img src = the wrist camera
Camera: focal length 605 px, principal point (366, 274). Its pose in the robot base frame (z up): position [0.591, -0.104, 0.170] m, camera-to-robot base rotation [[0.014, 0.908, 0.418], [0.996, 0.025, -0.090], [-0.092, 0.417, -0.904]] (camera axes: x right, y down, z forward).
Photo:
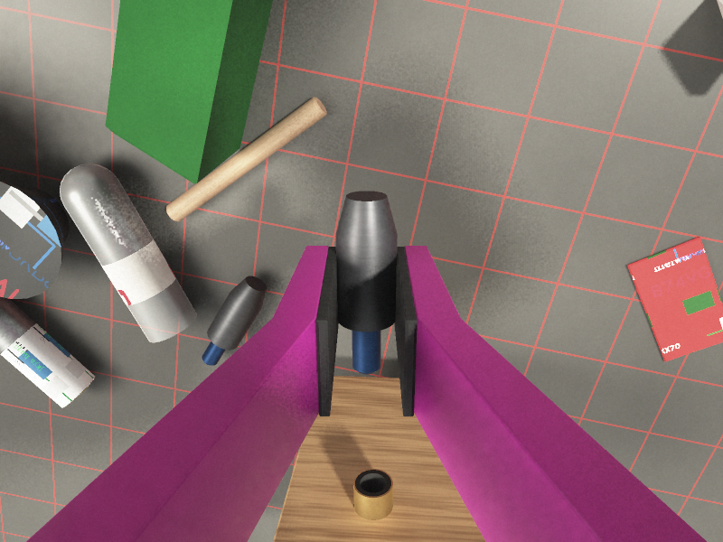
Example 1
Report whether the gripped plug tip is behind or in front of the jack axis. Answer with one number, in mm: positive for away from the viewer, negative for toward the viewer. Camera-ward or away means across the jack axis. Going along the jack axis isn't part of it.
-2
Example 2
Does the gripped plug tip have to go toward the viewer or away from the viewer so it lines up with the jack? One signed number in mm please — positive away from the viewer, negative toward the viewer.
2
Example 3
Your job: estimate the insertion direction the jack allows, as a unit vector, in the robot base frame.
[1.00, 0.00, 0.00]
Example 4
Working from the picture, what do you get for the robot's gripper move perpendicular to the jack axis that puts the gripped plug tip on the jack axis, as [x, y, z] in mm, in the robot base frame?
[0.0, 0.8, -1.9]
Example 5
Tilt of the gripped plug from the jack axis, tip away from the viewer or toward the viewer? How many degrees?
Toward, 2.6 degrees
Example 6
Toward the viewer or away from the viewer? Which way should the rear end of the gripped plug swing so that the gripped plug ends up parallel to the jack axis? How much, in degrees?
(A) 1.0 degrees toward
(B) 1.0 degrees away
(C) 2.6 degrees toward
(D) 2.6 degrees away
C
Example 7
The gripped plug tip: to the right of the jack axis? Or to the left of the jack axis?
Left
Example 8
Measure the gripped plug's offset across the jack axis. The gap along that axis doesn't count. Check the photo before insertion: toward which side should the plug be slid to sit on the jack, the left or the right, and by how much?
The right, 1 mm
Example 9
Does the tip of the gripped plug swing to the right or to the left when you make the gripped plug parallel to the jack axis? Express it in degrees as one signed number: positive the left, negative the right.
-0.8
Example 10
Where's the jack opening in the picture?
(373, 482)
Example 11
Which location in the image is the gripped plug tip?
(366, 369)
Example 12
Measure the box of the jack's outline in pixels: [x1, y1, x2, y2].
[359, 473, 386, 492]
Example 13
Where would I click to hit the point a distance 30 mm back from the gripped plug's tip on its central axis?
(366, 221)
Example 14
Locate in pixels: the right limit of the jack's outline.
(386, 482)
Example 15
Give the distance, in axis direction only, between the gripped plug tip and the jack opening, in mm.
31 mm
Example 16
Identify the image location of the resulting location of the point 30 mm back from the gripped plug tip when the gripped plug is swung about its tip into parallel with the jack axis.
(364, 223)
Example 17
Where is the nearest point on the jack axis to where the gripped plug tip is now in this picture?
(371, 363)
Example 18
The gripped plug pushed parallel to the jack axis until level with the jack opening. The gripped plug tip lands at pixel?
(368, 489)
